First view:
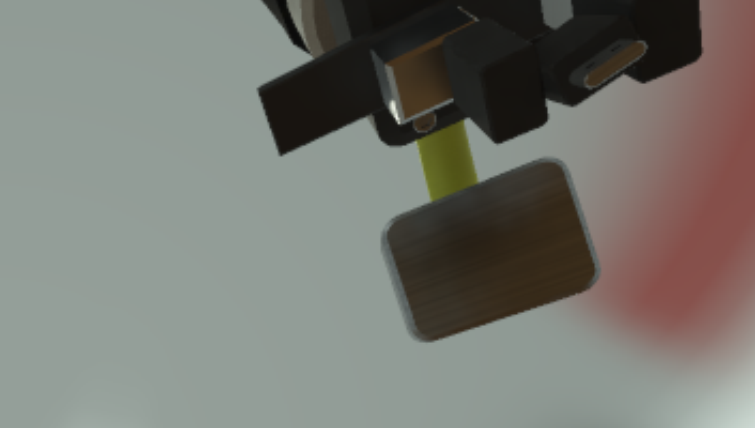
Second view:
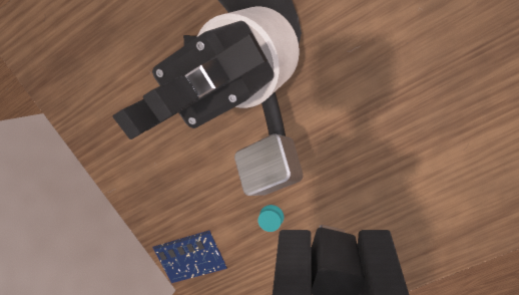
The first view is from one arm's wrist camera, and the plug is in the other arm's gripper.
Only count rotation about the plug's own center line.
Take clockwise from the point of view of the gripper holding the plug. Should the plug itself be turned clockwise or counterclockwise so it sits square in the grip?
Counterclockwise
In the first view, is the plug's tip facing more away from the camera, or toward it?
Toward
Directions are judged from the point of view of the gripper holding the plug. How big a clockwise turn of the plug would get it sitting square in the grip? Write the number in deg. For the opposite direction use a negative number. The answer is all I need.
-14.6
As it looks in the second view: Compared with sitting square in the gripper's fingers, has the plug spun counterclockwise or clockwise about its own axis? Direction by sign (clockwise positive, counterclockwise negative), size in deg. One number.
14.6
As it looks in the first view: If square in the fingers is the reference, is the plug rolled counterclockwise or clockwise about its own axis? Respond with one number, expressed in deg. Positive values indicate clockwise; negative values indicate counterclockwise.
-14.6
